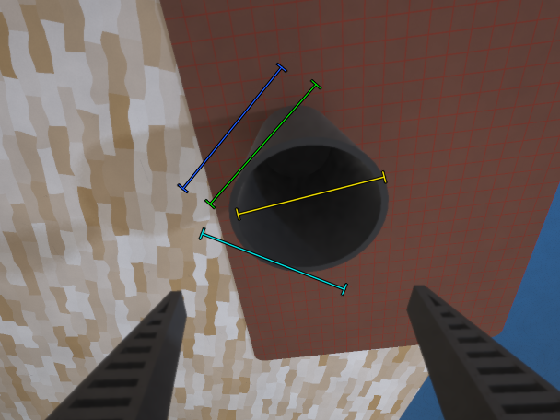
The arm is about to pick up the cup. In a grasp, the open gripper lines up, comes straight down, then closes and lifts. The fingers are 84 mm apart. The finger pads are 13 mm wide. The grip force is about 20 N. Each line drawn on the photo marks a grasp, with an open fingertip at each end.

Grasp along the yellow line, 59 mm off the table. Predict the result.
It's held firmly, and lifts cleanly.
